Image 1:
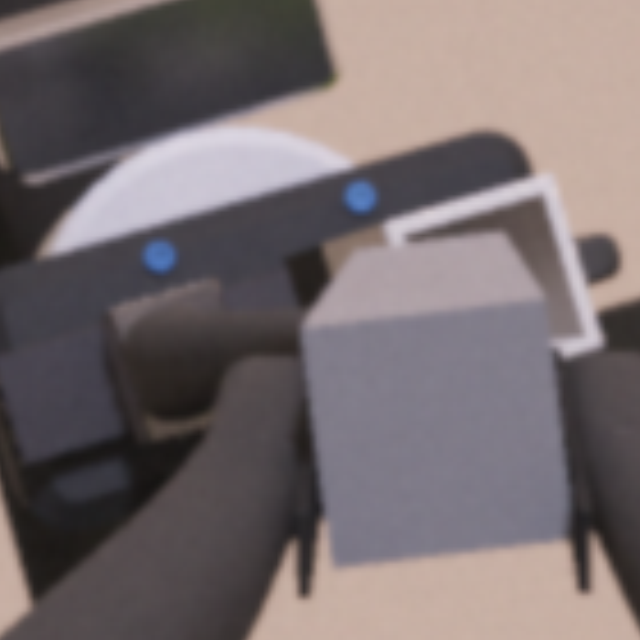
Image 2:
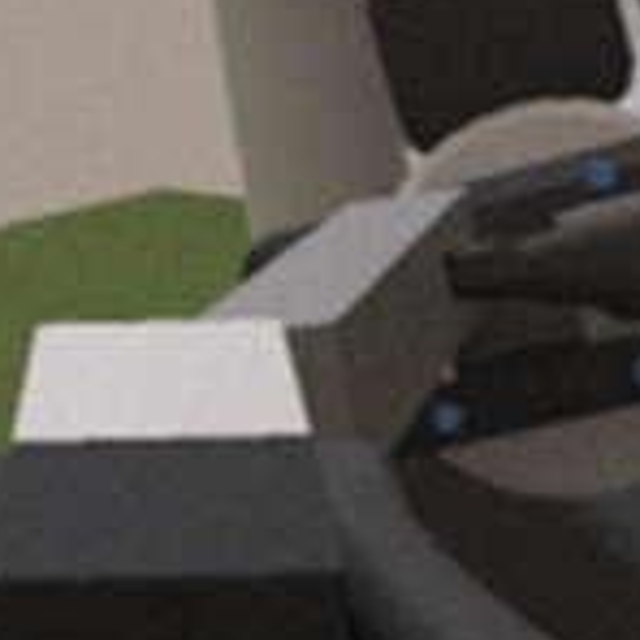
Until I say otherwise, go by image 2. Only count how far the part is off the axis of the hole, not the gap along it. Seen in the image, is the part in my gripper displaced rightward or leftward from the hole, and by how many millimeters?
Rightward, 8.7 mm

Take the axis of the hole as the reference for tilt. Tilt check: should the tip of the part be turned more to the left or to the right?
right

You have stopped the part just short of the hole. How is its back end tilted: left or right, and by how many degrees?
Right, 14°

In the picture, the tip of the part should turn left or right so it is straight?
right

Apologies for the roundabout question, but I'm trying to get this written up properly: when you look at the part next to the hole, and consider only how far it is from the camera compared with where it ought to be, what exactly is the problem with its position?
It's too far from the camera

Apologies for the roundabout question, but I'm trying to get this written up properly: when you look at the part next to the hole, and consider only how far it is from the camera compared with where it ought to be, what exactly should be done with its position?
Move it closer to the camera

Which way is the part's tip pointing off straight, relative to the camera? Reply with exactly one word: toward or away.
toward
